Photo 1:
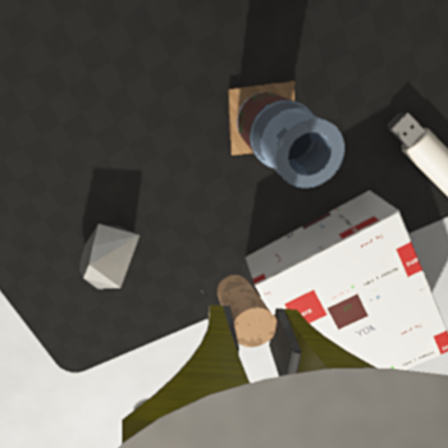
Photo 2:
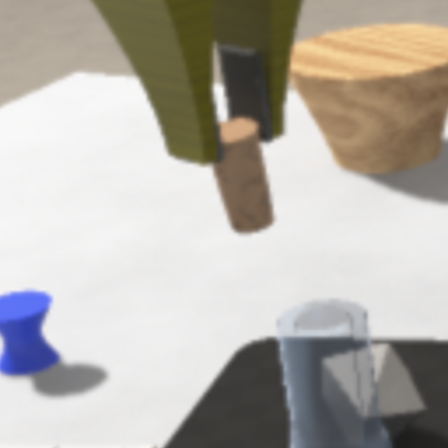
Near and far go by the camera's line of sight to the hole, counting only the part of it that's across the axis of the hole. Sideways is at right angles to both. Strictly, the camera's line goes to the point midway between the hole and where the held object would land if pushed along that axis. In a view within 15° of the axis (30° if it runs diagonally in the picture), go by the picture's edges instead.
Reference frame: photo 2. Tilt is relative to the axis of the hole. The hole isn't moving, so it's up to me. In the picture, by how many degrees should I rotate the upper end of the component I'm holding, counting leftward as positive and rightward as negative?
-4.5°
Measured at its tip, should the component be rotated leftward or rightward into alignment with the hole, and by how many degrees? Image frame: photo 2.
Leftward, 4.5°
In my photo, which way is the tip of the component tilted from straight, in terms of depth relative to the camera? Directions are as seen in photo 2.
Away from the camera
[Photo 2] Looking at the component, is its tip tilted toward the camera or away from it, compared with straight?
away
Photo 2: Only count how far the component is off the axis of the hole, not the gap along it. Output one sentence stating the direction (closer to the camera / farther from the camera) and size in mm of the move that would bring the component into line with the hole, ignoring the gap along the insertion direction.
Move it 41.5 mm closer to the camera.
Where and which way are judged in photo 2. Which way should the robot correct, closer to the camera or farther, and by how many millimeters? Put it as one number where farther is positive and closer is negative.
-41.5 mm
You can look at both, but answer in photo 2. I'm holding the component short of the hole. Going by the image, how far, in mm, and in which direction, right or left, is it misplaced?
11.5 mm, left
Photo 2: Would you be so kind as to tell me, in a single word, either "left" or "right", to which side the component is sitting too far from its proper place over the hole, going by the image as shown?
left
